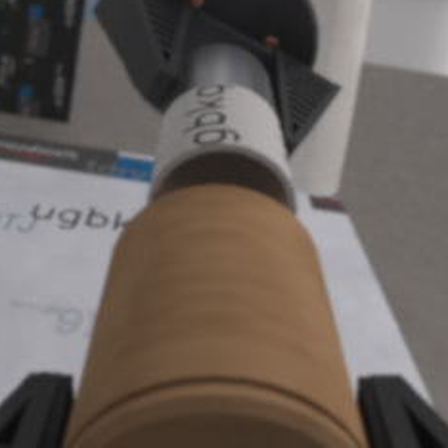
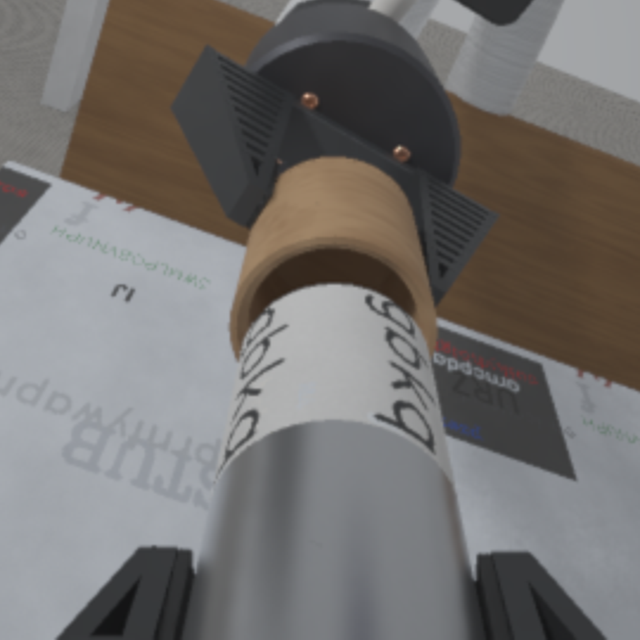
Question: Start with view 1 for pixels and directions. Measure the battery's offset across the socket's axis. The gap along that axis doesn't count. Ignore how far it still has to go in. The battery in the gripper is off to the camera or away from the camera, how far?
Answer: To the camera, 3.3 mm.
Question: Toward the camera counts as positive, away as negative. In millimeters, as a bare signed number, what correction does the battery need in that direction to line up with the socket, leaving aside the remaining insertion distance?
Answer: -3.3
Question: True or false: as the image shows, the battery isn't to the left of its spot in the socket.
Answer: True
